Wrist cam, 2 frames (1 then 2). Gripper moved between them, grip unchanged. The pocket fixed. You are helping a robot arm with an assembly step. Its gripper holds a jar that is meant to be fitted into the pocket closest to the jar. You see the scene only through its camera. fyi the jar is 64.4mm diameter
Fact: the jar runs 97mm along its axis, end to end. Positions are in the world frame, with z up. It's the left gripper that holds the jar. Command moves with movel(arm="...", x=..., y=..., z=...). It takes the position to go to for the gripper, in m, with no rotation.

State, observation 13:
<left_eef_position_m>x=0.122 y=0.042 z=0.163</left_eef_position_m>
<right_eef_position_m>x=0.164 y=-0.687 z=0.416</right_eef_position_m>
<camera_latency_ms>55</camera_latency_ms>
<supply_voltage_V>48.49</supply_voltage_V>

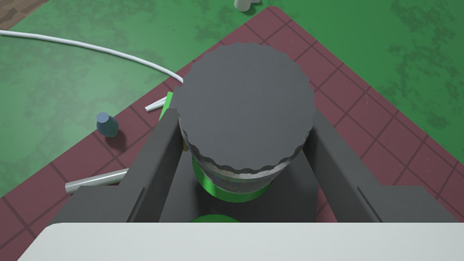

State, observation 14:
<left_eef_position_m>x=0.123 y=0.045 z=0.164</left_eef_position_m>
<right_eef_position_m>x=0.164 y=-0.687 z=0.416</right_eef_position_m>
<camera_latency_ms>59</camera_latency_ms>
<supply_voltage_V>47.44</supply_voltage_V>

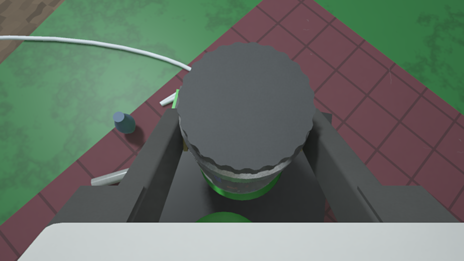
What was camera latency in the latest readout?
59 ms
